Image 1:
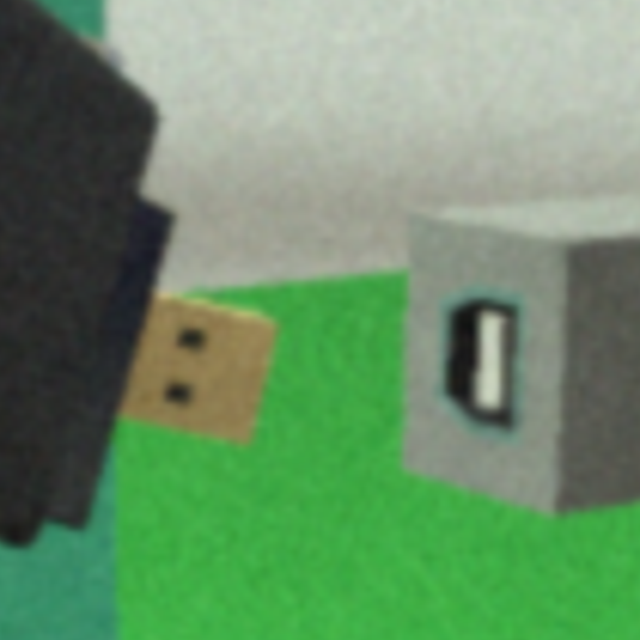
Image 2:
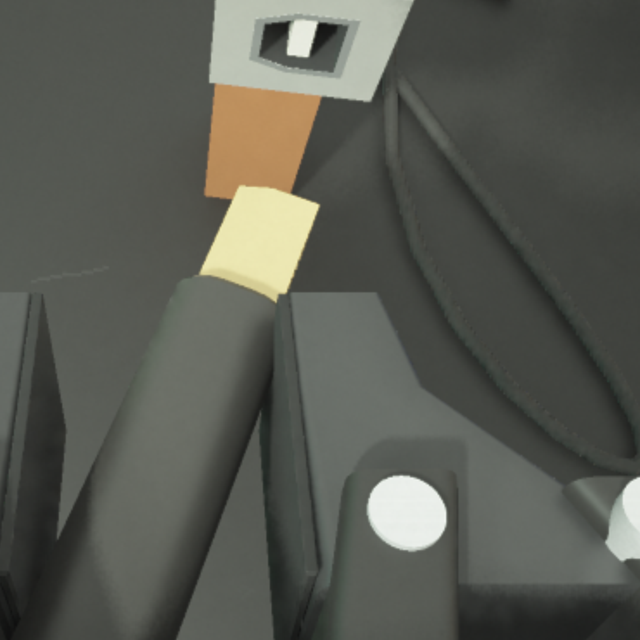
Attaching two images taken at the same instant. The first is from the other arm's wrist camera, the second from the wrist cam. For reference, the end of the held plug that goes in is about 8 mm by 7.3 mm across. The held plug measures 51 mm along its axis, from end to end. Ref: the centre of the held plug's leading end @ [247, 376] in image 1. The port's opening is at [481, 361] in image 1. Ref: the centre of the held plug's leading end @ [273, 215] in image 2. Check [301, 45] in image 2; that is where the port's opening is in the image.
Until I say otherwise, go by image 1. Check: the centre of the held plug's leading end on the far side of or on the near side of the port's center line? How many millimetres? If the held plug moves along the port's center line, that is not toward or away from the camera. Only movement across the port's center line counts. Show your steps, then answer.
Image 1: leading end at [247, 376], port at [481, 361]
Image 2: leading end at [273, 215], port at [301, 45]
Let g be the gap along the axis, d the offset away from image 1's camera, and s the offset downward in image 1
s ≈ -0.8 mm
In image 1 it looks 15.4 mm out along the axis: 0.79 g + 0.61 d = 15.4
In image 2 it looks -1.0 mm across the axis (right is positive): -0.99 d + 0.13 s = -1.0
Solving: g = 18.8 mm, d = 0.9 mm
So: 0.9 mm to the far side
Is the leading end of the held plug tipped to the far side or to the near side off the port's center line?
near side
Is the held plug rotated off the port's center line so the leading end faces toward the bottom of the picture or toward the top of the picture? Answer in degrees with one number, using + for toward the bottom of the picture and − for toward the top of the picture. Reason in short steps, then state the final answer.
Leading end at [247, 376]
10 mm back along its center line: [106, 344]
If it were straight, that would be at [117, 391]
The difference has a component of 48.8 px toward the top of the picture
At about 15.92 px/mm, that's 48.8 / 15.92 = 3.1 mm
Its tail end leans asin(3.1 / 10) = 18° that way, so its leading end points toward the bottom of the picture
So: 18
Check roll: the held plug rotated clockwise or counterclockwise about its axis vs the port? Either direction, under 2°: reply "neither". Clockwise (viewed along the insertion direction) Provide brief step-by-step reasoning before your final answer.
Across its leading end, its midline runs from [233, 436] to [262, 316]
Matched to the port, that would run from [233, 436] to [262, 316]
So it's rolled about 0°
So: neither
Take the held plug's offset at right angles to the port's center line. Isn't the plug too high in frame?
Yes
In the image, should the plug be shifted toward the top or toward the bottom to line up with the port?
Toward the bottom
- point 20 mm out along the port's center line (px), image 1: [241, 390]
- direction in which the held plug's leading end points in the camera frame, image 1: [0.91, 0.12, 0.40]
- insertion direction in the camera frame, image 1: [0.83, -0.22, 0.51]
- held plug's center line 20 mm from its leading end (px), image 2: [197, 397]
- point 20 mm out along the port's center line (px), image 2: [282, 231]
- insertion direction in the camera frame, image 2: [0.13, -0.94, 0.31]
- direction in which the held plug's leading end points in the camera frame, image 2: [0.36, -0.77, 0.53]
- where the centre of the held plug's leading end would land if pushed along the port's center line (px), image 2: [291, 40]
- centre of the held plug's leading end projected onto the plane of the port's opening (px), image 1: [472, 350]
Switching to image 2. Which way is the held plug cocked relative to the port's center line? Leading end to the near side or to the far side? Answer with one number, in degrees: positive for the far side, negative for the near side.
17
